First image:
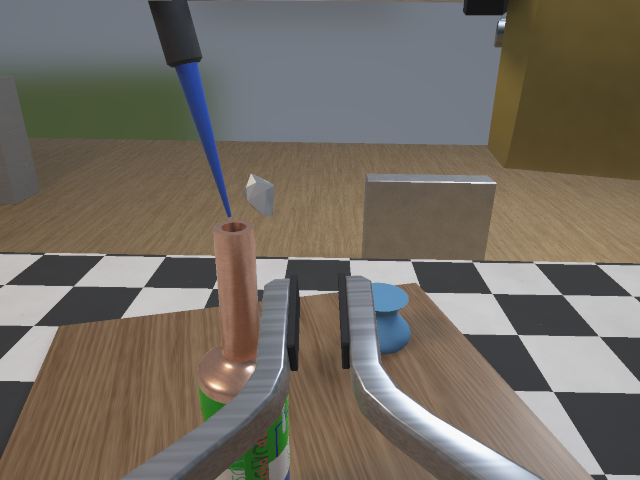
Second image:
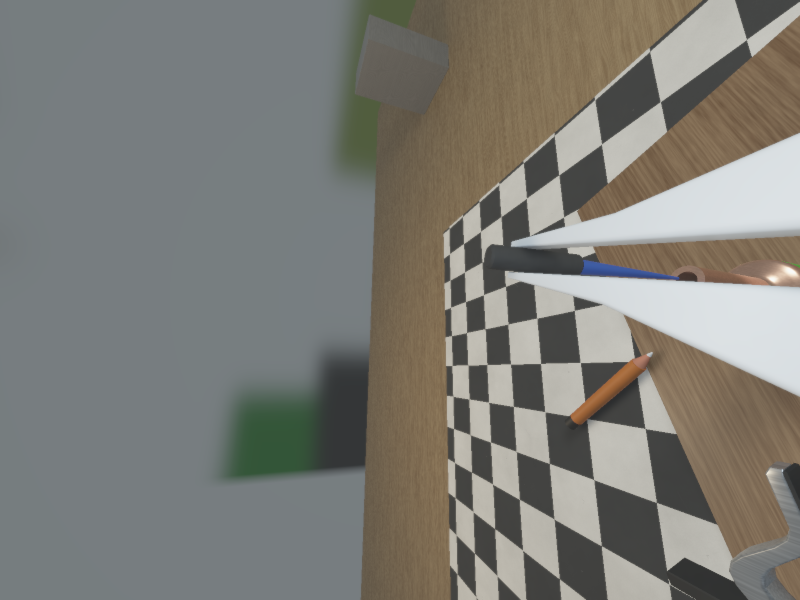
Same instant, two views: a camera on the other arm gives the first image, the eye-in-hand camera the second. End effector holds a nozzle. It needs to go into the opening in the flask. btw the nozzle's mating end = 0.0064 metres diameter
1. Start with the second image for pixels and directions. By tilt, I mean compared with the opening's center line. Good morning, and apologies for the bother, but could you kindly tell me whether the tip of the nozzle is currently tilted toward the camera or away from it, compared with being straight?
Toward
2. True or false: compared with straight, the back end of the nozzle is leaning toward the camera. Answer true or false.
false
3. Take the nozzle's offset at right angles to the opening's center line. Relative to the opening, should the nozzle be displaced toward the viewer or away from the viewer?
Toward the viewer
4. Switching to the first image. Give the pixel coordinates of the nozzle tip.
[229, 216]
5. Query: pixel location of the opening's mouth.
[233, 227]
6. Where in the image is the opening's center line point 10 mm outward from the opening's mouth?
[231, 196]
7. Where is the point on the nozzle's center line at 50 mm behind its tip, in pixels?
[181, 49]
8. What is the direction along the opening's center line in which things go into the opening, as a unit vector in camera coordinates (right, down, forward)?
[-0.01, 0.92, 0.39]
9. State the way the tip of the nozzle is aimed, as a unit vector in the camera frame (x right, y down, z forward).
[0.21, 0.92, 0.32]
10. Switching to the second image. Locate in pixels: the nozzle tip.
[677, 278]
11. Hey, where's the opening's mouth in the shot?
[686, 280]
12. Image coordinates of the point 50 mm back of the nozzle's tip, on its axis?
[568, 265]
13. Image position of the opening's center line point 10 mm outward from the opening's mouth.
[670, 278]
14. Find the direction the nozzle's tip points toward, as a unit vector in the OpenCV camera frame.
[0.99, 0.10, 0.09]
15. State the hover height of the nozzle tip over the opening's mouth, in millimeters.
3 mm
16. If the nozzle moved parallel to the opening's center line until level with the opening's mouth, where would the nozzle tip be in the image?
[682, 279]
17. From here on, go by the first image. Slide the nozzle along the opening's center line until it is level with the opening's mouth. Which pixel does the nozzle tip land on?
[230, 225]
